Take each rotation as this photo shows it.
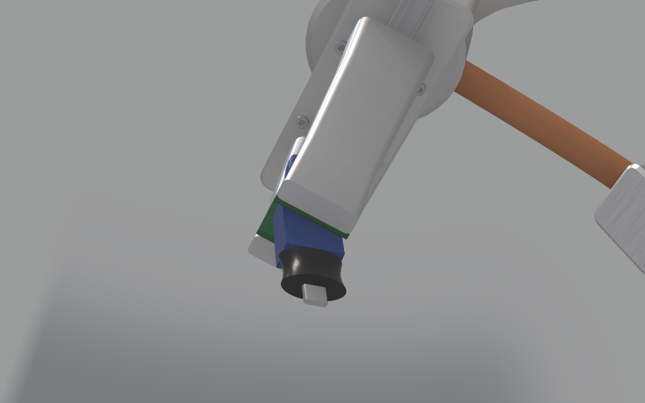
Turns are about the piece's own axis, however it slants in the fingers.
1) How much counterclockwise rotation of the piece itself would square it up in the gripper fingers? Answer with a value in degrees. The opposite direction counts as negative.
-7
